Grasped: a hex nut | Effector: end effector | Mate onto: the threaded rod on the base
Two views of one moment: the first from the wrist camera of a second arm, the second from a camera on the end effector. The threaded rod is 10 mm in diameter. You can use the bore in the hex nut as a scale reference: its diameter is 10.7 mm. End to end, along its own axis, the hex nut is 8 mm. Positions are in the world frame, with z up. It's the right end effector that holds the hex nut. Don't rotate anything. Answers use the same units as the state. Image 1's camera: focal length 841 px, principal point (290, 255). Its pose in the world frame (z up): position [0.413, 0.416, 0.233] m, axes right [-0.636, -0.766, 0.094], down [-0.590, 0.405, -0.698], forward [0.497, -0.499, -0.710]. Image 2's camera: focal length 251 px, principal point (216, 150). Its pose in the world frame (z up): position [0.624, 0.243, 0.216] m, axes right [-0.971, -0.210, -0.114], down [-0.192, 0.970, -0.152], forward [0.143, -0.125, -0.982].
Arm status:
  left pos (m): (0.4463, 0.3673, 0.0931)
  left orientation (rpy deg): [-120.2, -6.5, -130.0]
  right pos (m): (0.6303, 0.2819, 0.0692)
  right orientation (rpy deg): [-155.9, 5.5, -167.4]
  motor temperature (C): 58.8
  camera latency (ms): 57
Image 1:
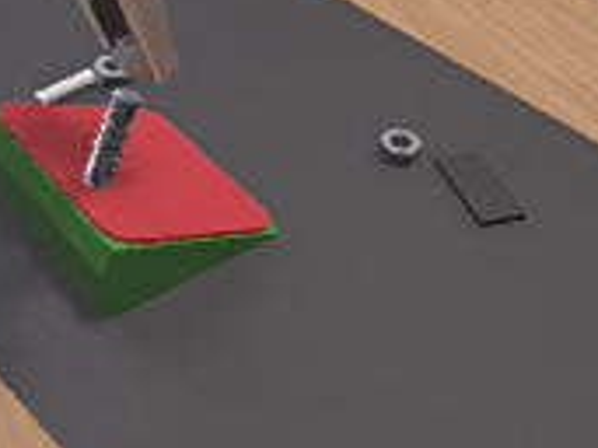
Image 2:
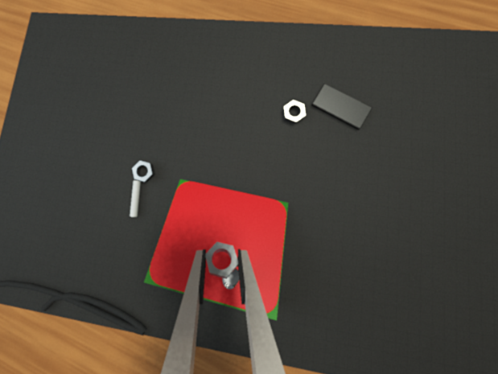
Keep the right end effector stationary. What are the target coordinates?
(0.6303, 0.2819, 0.0692)
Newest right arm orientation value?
[-155.9, 5.5, -167.4]
